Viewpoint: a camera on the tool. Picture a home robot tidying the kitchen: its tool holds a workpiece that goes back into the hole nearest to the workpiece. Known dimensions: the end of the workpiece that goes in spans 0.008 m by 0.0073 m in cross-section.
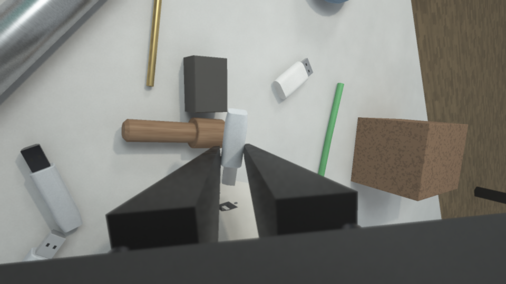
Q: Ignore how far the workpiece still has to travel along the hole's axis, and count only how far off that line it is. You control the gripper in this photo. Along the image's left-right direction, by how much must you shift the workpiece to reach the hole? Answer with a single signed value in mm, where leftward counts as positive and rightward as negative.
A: +2.2 mm
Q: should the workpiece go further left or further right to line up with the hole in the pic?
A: further left
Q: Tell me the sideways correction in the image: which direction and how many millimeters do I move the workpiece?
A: Left, 2.2 mm
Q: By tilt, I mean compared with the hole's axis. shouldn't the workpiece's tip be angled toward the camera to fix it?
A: yes
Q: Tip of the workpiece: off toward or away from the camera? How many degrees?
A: Away, 11°
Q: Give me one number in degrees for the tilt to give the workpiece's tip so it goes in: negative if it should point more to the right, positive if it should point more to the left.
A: -10°
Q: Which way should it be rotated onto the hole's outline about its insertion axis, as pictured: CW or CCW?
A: CCW
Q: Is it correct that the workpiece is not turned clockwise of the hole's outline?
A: No
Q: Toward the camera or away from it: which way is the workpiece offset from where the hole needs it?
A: Away
